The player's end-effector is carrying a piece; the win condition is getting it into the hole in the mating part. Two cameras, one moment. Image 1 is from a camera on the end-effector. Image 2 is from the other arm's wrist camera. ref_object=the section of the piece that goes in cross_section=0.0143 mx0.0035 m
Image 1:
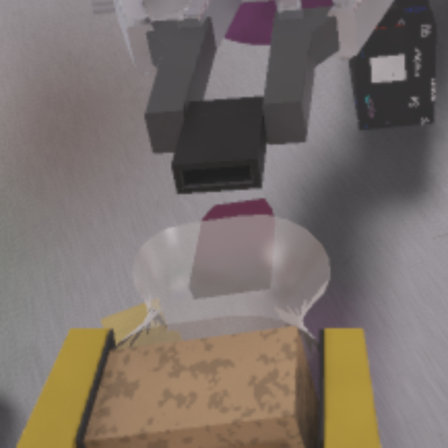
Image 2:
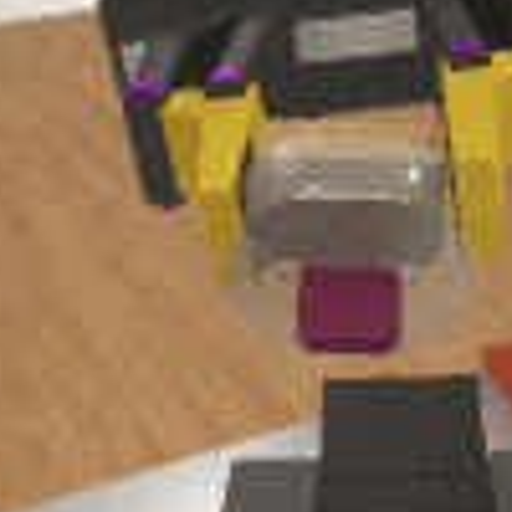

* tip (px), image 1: (240, 206)
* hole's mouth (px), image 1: (216, 176)
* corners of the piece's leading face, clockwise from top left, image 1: (214, 205), (264, 197), (267, 207), (217, 214)
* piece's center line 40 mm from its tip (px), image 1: (214, 398)
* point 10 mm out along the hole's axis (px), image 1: (210, 209)
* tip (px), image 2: (348, 345)
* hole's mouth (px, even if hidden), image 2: (400, 403)
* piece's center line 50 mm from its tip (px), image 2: (352, 174)
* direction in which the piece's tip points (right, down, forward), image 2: [0.02, 0.45, -0.89]
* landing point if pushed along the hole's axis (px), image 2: (347, 397)
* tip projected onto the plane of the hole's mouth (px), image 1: (245, 170)
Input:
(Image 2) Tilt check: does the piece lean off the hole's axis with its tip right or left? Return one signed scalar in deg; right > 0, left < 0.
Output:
0
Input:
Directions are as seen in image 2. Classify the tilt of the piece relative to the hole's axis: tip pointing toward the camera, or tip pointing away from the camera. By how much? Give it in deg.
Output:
toward, 1 deg
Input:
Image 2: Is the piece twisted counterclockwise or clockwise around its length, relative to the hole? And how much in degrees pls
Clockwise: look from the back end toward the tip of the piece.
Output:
counterclockwise, 5 deg
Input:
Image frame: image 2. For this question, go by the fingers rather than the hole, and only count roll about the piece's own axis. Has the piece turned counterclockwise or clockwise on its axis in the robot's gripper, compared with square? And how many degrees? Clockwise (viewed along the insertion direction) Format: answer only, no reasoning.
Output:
counterclockwise, 10 deg
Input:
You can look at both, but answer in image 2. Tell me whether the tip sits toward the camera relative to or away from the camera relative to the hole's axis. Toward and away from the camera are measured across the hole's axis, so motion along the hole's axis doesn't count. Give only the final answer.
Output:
toward
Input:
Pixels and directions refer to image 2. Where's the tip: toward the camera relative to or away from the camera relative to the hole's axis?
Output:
toward
